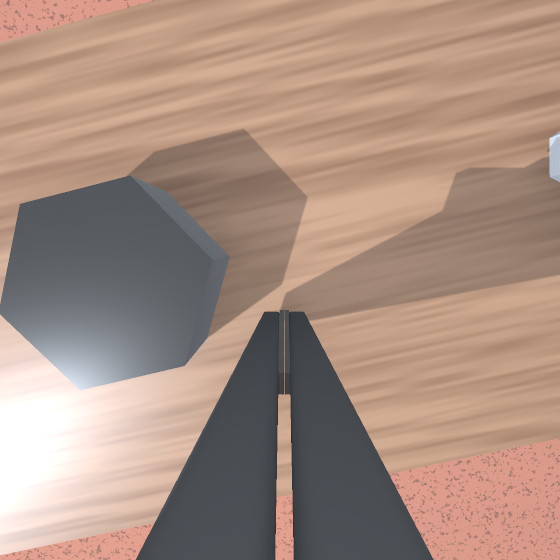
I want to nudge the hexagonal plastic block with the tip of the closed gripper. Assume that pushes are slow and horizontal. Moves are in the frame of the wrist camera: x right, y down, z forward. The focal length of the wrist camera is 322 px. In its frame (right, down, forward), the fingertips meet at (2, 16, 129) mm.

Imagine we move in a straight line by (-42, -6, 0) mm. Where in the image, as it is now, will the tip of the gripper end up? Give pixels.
(178, 303)

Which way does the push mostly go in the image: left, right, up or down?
left

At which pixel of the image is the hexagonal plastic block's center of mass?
(128, 281)

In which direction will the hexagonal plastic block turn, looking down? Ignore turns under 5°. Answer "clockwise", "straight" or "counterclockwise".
clockwise

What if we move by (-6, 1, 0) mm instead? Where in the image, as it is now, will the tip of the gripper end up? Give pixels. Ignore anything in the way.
(270, 322)

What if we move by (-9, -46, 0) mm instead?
(262, 205)

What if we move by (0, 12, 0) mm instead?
(284, 348)
